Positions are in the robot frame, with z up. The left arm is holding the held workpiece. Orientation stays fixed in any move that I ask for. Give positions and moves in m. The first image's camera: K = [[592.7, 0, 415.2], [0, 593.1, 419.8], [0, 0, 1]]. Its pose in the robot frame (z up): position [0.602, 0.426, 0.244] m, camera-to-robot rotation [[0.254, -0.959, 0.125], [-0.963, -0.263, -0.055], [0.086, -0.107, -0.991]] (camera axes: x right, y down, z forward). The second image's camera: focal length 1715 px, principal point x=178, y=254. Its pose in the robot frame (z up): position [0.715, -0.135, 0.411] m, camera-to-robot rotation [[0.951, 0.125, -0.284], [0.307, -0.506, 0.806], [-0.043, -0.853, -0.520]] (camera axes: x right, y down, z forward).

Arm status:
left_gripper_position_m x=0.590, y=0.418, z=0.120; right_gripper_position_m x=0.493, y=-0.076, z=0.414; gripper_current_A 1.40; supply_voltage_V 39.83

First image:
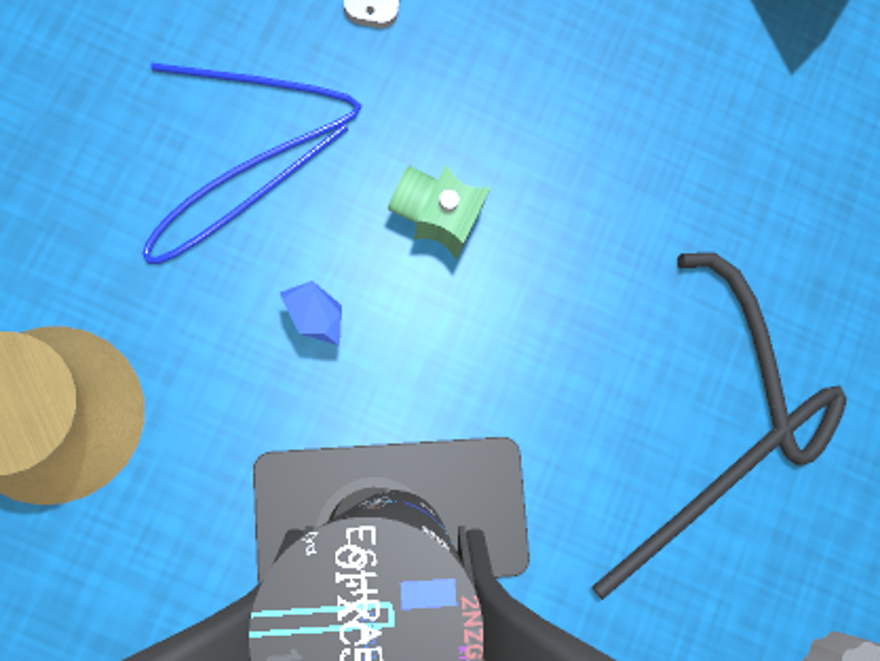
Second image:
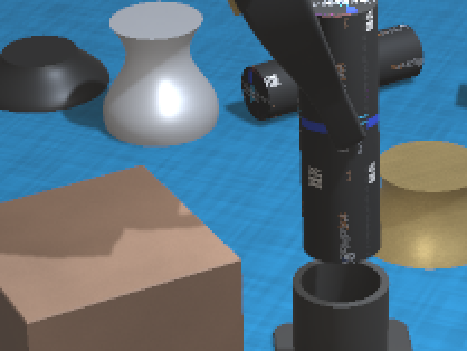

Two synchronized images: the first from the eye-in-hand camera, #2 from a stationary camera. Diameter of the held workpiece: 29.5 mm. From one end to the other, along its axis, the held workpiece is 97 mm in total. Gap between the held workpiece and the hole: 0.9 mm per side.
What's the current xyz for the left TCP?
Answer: x=0.590, y=0.418, z=0.120
